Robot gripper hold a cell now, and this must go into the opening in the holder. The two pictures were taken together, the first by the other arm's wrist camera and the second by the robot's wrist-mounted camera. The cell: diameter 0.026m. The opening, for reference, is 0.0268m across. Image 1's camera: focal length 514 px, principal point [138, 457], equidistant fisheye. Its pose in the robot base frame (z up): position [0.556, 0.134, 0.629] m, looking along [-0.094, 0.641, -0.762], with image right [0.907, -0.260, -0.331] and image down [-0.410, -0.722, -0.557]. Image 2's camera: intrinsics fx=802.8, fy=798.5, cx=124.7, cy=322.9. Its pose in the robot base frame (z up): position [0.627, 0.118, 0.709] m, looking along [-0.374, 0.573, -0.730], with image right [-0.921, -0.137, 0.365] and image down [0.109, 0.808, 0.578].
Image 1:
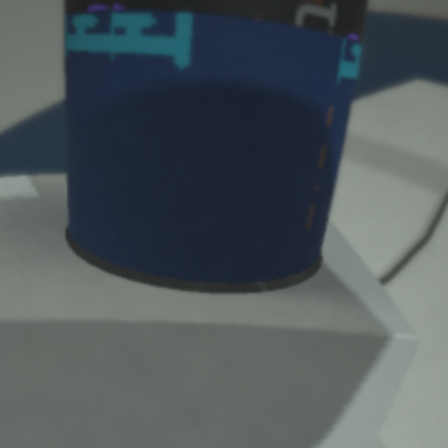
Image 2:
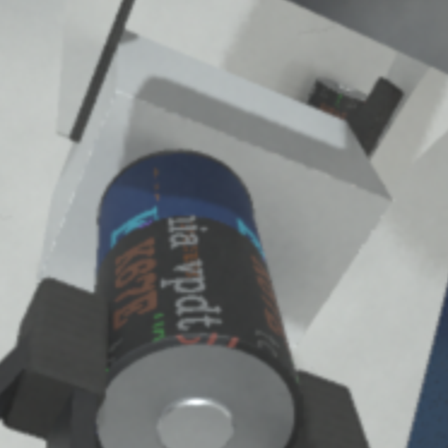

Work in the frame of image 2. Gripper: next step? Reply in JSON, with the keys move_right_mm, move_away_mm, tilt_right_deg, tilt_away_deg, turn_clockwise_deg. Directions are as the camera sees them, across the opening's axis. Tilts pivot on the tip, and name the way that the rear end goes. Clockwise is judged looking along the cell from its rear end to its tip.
{"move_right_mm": 0.0, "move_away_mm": 0.0, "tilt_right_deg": 0, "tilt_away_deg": 0, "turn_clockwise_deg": 0}
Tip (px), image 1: [195, 227]
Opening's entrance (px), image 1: [195, 231]
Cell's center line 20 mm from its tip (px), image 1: [212, 35]
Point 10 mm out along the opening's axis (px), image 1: [203, 139]
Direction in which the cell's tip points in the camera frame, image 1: [-0.03, 0.67, 0.74]
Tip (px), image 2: [175, 224]
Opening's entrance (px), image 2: [175, 222]
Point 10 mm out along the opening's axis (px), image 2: [178, 252]
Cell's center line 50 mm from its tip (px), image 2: [195, 423]
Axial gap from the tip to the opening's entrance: 0.5 mm
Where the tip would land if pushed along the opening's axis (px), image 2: [175, 222]
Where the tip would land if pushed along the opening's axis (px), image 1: [195, 231]
